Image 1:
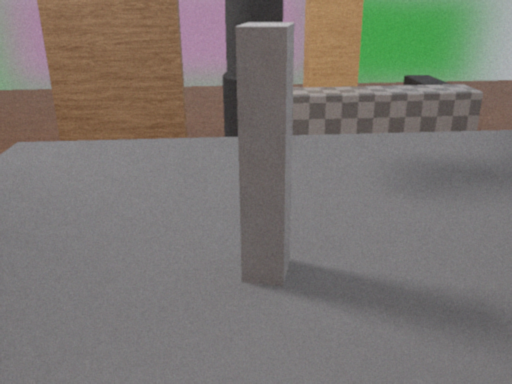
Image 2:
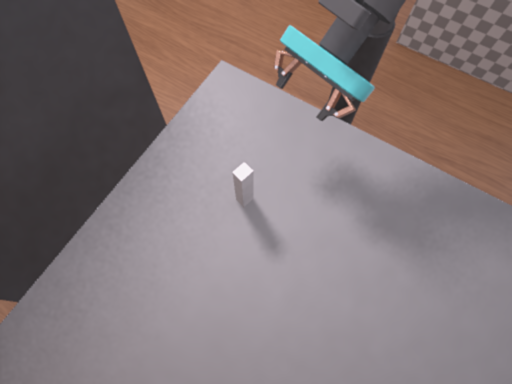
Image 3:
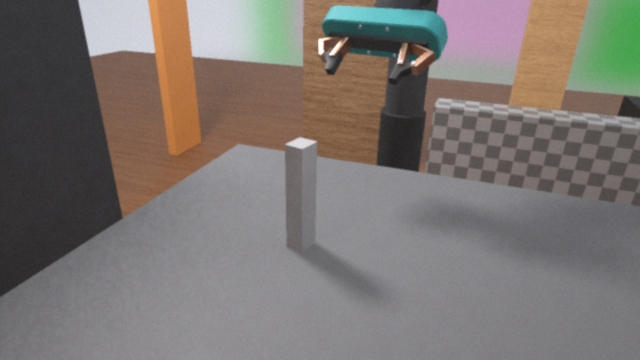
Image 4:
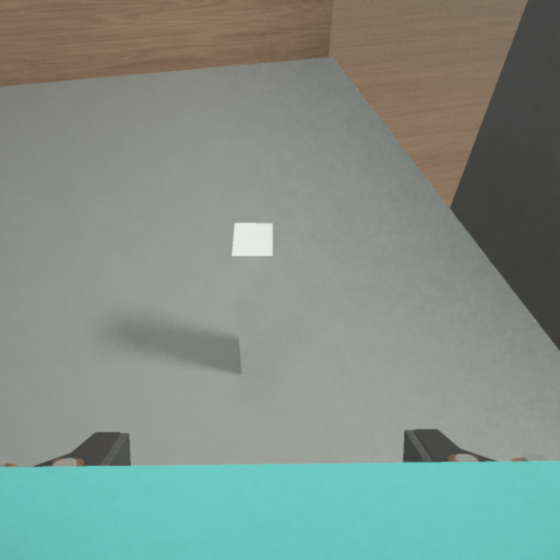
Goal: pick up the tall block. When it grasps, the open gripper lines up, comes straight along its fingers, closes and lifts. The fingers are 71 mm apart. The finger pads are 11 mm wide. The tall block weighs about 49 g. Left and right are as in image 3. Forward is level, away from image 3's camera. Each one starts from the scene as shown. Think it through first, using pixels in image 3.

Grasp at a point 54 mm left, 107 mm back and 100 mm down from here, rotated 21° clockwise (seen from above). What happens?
Open fingertips: [289, 185] and [329, 213]
Their height above the table: 55 mm
Way in: clear.
The fingers overlap it by 15 mm from their tips.
Width at the pads: 21 mm
Once gripped, the pads press on it about 5° from head-on.
Weight: about 49 g
Center of mass: [301, 196]
The pads can hold that.
Answer: It's held firmly, and lifts cleanly.

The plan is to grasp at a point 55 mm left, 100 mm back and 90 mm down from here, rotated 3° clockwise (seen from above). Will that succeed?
Open fingertips: [280, 177] and [336, 196]
Their height above the table: 64 mm
Way in: clear.
The fingers overlap it by 7 mm from their tips.
Width at the pads: 19 mm
Once gripped, the pads press on it head-on.
Weight: about 49 g
Center of mass: [301, 196]
The pads can hold that.
Answer: Yes.
